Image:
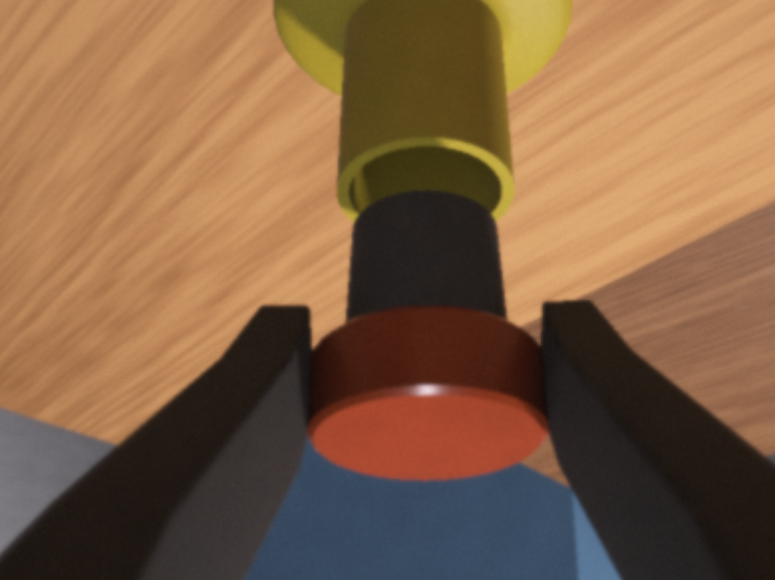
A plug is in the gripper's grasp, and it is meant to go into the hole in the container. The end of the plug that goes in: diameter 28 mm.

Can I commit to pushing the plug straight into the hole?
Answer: Yes. It's lined up and straight, so push it straight in.
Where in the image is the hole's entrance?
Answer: [425, 194]
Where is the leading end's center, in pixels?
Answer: [424, 233]
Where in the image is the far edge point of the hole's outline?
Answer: [426, 236]
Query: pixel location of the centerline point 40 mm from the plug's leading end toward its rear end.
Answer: [428, 438]
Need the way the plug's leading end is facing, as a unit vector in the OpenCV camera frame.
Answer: [-0.02, -0.86, 0.51]
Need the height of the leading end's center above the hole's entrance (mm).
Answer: 8.8 mm
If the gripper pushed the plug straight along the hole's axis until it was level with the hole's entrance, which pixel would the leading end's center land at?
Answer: [424, 194]
